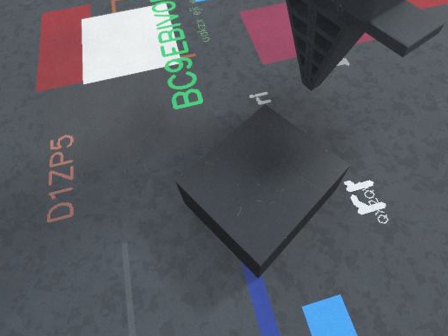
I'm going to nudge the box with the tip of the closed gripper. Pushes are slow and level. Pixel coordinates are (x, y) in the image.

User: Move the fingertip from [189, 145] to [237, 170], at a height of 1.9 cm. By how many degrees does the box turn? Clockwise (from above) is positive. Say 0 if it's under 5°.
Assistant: 0
